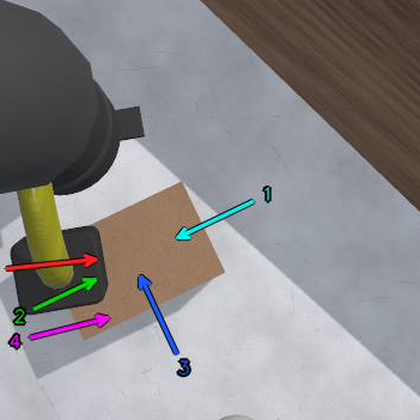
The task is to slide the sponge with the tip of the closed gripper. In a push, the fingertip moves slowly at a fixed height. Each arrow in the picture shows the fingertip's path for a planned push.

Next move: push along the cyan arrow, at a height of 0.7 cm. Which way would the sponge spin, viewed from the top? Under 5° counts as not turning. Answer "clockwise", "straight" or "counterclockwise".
straight
